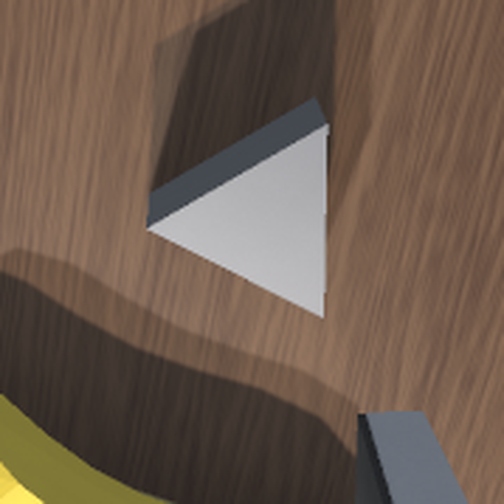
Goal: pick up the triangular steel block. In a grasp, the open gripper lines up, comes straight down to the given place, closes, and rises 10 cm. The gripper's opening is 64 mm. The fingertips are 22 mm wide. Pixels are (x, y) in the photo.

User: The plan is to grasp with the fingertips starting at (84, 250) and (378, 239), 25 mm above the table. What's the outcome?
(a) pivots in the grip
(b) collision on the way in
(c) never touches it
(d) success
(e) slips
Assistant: c
